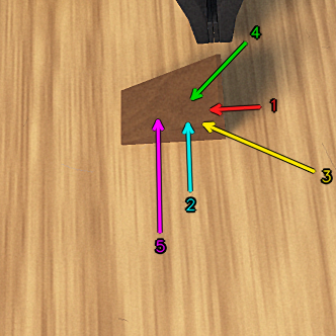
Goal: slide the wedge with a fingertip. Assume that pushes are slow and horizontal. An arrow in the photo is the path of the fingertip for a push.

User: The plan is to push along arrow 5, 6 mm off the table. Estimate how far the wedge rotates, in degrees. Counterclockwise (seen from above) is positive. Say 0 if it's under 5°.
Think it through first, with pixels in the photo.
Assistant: The push goes from [159, 231] to [158, 121].
In the photo, it goes mostly up.
The center of mass is at [184, 106]. Projected to the push's height, it's at [186, 110].
The push's line passes left of the center of mass.
Pushing up, left of the center of mass, turns it clockwise.
Answer: -33
